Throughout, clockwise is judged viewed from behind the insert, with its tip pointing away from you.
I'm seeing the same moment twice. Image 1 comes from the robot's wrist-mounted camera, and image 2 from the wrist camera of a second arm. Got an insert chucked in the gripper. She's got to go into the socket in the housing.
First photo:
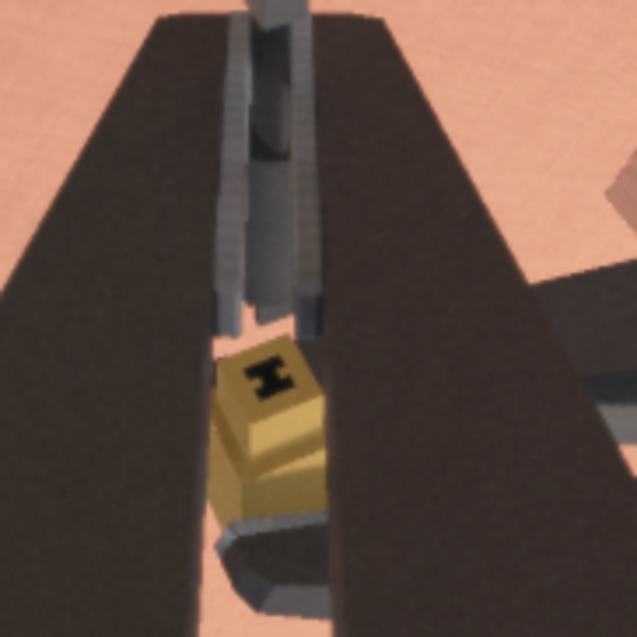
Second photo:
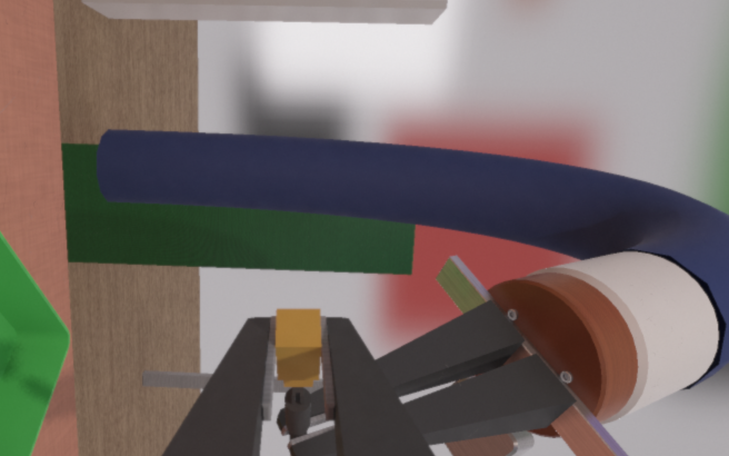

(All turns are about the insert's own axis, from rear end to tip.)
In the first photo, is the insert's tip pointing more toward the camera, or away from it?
Away
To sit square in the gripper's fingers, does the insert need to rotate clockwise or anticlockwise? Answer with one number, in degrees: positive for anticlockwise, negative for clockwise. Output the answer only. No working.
-25
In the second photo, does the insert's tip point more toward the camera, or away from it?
Toward
